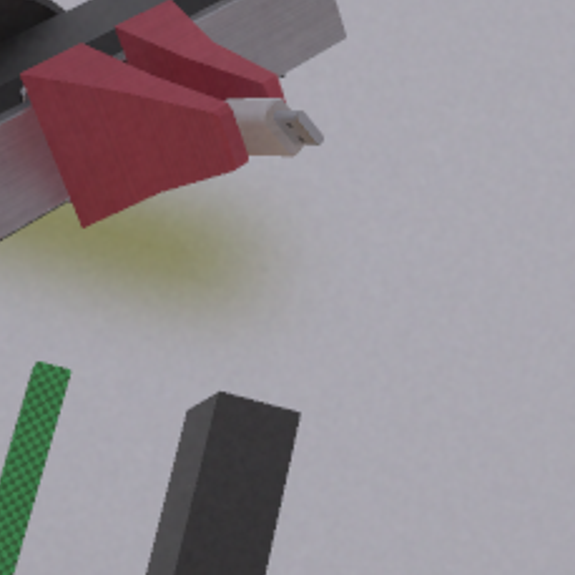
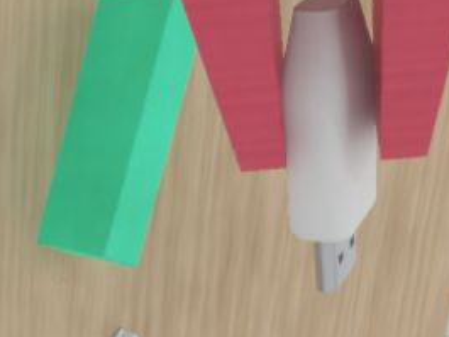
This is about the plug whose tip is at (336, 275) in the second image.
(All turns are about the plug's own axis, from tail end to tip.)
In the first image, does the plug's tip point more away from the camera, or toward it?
Toward

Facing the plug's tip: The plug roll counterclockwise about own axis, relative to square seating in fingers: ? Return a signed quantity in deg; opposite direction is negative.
21.1
